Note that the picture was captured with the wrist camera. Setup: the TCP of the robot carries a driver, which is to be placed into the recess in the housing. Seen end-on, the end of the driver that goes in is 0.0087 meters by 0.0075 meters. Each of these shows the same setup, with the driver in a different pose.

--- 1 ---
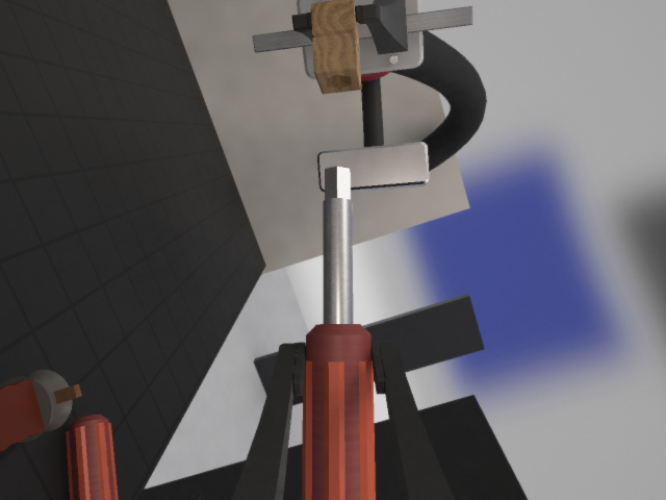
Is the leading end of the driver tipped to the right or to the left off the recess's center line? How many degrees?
Right, 2°
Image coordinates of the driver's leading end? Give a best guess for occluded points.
(337, 169)
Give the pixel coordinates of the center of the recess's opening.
(338, 81)
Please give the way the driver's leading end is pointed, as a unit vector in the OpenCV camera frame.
[-0.01, -0.99, 0.16]

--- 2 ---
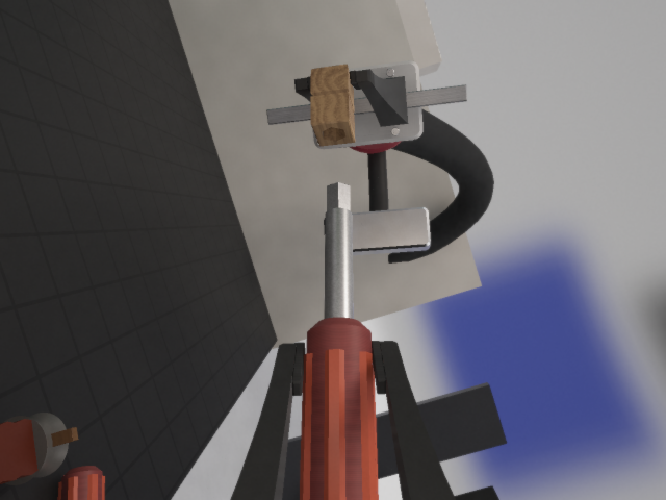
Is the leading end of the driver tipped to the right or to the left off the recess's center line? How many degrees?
Right, 1°
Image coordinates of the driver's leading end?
(338, 188)
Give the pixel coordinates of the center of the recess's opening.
(333, 134)
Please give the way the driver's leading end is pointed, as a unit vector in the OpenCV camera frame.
[0.00, -0.91, 0.42]

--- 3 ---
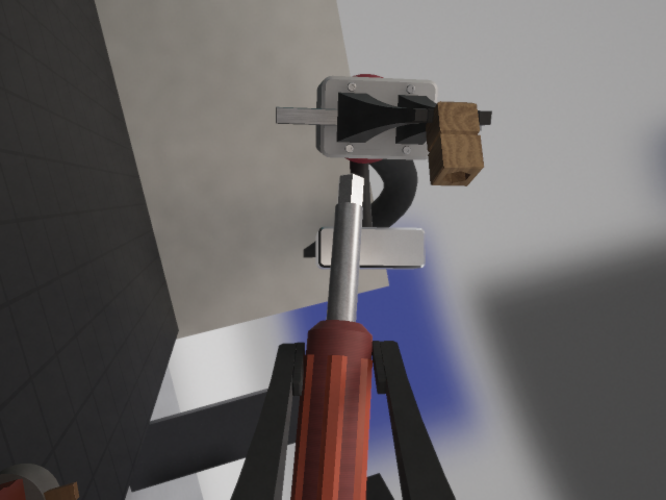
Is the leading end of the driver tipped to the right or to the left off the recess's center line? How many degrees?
Right, 5°
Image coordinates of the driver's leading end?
(351, 178)
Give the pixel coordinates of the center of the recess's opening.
(456, 177)
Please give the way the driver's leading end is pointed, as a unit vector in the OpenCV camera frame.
[0.08, -0.95, 0.30]

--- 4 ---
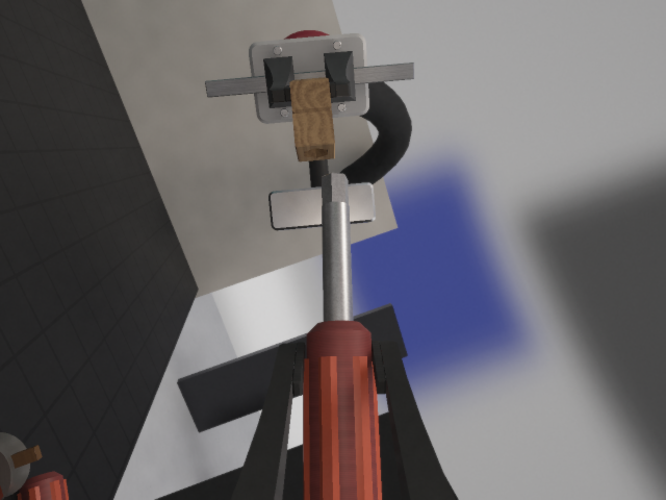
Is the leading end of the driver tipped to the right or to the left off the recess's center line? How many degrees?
Right, 4°
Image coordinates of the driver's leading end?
(334, 177)
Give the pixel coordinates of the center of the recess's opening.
(316, 153)
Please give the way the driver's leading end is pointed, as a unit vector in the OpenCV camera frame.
[-0.02, -0.96, 0.29]

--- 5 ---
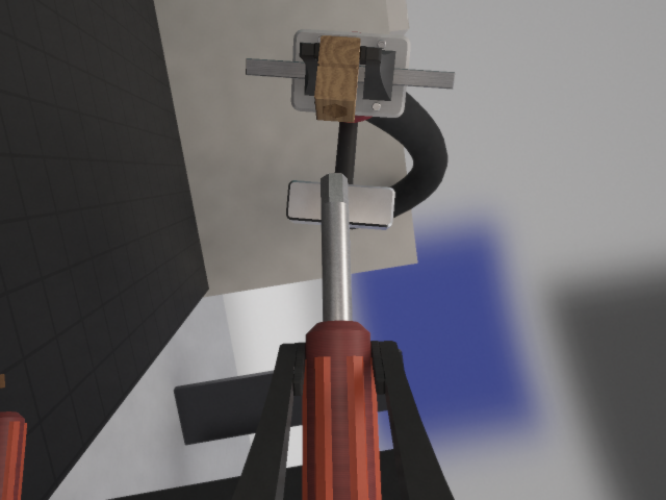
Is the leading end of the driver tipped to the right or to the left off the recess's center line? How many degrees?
Left, 6°
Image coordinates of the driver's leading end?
(334, 177)
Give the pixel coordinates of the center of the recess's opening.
(335, 111)
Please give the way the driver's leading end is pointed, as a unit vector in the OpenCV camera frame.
[-0.02, -0.96, 0.29]

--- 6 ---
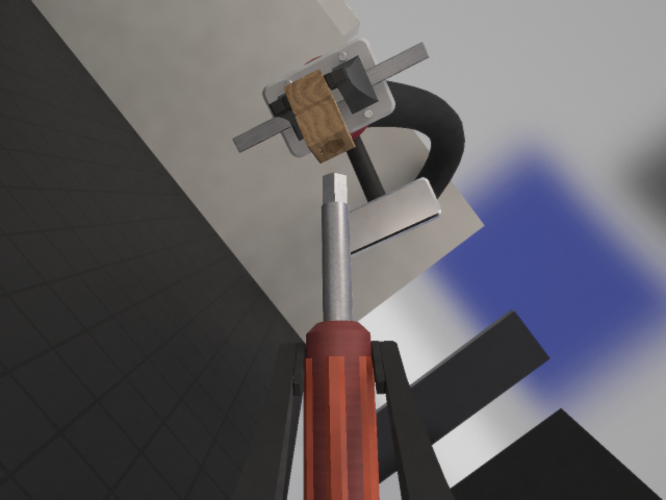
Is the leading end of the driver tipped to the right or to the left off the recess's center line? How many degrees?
Right, 19°
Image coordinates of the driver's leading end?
(334, 177)
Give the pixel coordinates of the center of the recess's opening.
(332, 147)
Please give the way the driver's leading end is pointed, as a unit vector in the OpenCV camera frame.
[-0.02, -0.96, 0.29]
